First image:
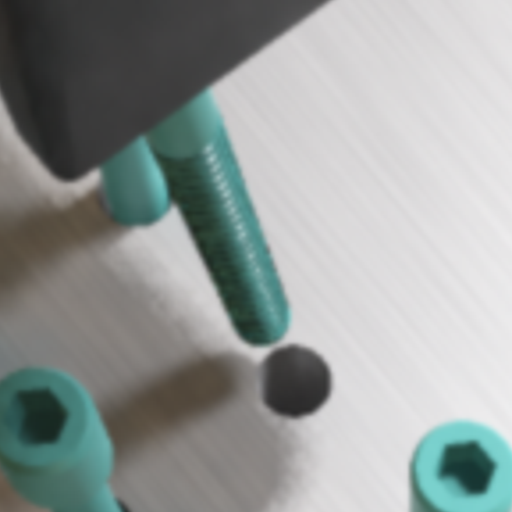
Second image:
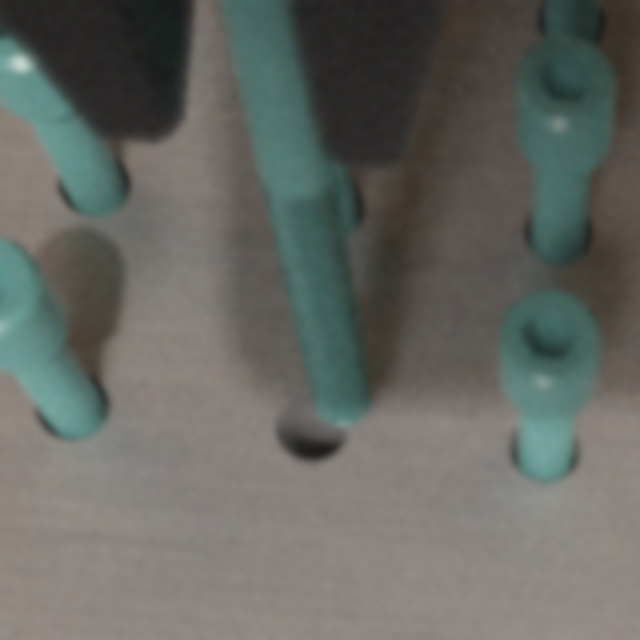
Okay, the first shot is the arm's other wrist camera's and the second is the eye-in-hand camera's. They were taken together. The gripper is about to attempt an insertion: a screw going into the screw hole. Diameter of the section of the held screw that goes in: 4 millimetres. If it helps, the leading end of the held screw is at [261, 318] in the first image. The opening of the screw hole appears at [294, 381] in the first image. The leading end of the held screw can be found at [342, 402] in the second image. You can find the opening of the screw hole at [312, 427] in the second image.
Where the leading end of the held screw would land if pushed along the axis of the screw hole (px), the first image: [267, 351]
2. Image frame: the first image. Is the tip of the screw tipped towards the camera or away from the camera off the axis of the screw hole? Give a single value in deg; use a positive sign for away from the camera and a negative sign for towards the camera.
4.3
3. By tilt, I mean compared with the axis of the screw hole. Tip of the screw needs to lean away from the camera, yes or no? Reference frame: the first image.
No
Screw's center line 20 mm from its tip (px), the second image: [284, 104]
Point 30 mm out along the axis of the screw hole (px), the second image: [174, 22]
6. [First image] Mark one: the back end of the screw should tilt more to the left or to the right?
right
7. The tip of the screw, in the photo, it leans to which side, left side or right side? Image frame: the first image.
right
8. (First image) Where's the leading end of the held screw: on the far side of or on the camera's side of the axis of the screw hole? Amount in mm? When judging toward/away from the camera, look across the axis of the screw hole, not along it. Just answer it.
Far side, 2.2 mm
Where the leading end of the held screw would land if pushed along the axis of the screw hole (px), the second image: [350, 429]
